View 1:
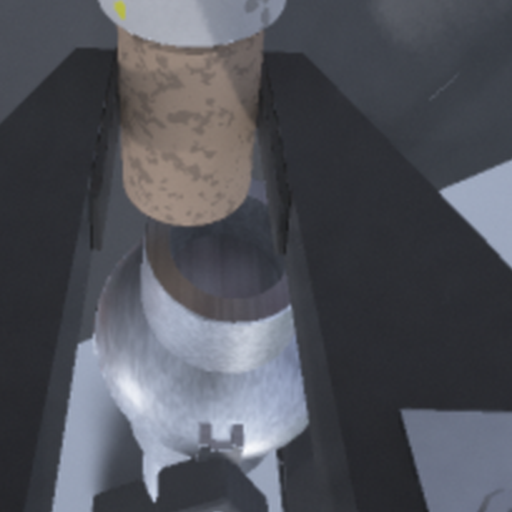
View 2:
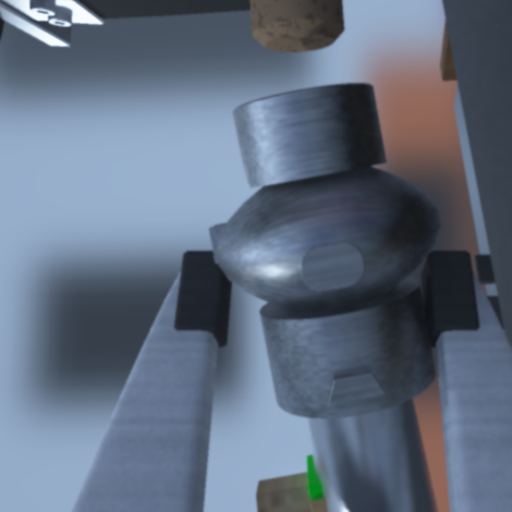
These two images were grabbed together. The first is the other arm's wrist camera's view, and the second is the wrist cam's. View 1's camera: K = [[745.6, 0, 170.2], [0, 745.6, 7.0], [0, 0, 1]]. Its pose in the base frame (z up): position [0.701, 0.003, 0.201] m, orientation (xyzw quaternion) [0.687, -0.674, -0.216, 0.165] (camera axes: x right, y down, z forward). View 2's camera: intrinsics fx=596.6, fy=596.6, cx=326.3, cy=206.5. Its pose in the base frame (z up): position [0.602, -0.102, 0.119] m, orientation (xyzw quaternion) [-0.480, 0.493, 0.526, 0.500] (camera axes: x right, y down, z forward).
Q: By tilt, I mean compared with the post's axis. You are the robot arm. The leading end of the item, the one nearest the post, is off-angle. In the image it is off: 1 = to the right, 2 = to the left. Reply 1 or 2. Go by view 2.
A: 2

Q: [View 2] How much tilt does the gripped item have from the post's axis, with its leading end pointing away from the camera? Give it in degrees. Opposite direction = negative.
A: -2

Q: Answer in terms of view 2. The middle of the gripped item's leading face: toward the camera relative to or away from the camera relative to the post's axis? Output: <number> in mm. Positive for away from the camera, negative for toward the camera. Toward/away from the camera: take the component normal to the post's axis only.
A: -6.3

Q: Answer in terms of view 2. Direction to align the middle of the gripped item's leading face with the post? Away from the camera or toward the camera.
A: Away
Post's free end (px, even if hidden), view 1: x=186, y=185
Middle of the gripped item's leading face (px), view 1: x=229, y=241
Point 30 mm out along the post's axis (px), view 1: x=182, y=322
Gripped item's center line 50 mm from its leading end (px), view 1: x=204, y=397
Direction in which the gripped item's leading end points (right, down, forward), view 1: [0.04, -0.77, -0.64]
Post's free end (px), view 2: x=299, y=43
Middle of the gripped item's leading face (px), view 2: x=302, y=98
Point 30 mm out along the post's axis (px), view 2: x=312, y=208
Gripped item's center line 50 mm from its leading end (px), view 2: x=355, y=380
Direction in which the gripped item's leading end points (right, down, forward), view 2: [-0.18, -0.98, -0.06]
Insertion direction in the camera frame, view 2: [-0.08, -1.00, -0.02]
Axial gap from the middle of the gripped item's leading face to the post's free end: 11.0 mm
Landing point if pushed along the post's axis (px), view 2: x=298, y=34
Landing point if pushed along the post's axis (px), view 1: x=234, y=186

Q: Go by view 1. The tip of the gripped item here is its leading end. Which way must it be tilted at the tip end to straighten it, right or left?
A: left

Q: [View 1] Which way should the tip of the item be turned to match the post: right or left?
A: Left
